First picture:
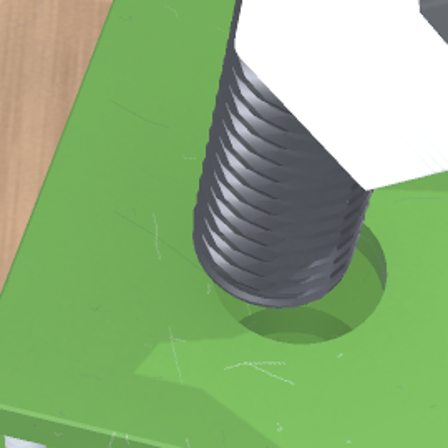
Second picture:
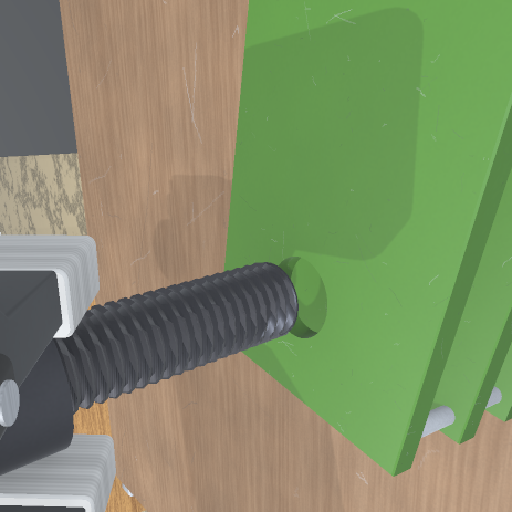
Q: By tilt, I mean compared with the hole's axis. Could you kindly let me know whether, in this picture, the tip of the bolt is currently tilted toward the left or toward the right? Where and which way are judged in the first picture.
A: The tip is tilted toward the left.

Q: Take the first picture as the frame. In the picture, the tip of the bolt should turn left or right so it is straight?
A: right

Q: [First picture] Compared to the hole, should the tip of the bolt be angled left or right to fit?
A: Right.

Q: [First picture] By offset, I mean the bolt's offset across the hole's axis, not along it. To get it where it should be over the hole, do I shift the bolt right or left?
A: right

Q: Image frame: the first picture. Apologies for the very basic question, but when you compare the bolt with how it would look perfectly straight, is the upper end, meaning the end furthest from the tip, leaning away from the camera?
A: No

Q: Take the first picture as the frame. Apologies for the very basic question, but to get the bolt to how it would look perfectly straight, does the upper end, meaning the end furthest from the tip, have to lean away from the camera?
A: Yes

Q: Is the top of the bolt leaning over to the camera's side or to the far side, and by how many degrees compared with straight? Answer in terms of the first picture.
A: To the camera's side, 1.6 degrees.
